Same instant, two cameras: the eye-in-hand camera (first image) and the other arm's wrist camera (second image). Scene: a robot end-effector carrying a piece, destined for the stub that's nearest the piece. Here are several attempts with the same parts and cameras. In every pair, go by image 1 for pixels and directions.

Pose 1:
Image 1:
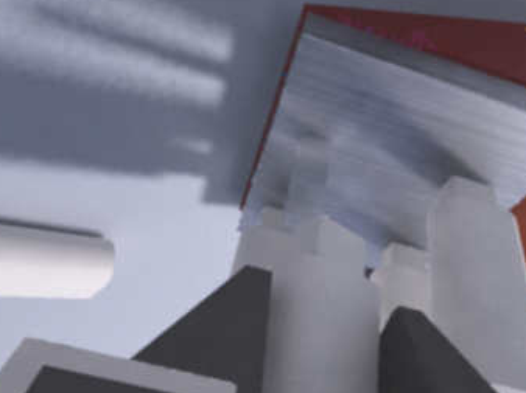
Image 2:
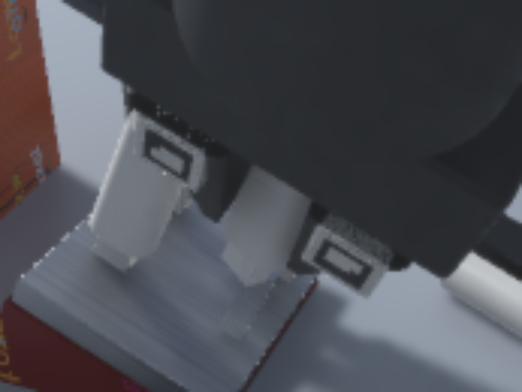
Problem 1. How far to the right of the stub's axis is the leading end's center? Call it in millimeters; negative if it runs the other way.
6.1
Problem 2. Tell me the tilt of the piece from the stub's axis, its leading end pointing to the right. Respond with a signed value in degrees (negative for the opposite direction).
0
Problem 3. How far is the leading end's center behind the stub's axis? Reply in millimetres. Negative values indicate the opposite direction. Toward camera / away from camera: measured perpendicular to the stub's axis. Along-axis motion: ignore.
-7.0
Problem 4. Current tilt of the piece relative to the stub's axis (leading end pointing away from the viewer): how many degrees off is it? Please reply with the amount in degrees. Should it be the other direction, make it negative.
-3

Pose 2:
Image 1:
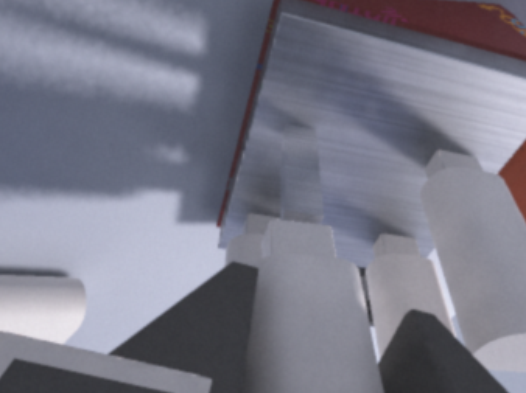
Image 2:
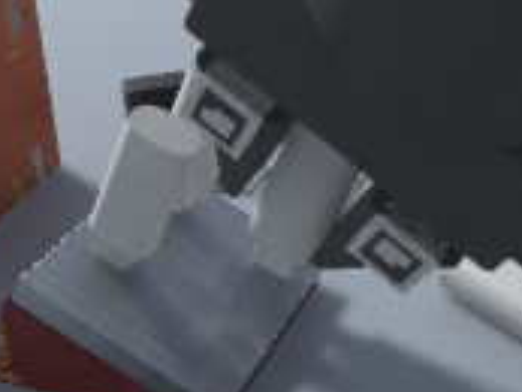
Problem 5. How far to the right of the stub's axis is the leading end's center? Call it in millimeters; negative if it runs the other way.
-1.3
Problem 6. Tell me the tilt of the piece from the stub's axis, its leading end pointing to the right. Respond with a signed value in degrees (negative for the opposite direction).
-3
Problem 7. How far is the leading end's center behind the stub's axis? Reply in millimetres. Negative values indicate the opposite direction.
0.5
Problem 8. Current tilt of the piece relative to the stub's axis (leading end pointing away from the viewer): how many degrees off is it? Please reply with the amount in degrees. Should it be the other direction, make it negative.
-1

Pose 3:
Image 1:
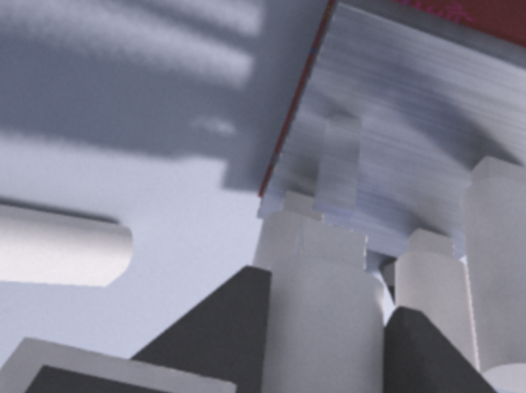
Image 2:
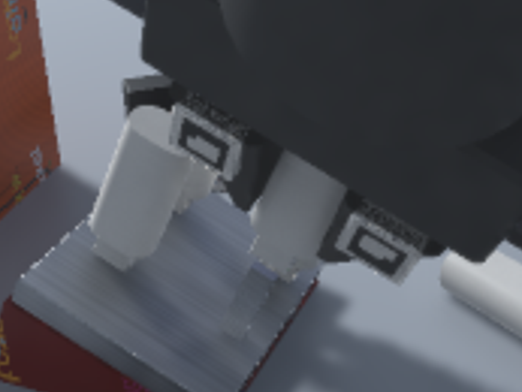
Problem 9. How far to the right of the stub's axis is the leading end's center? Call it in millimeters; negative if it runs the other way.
0.0
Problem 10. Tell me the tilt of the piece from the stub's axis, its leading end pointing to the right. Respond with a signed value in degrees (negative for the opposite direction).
0
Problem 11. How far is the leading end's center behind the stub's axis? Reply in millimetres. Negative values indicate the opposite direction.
0.0
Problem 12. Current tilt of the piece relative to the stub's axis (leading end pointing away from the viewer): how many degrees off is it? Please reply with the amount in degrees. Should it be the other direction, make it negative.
0
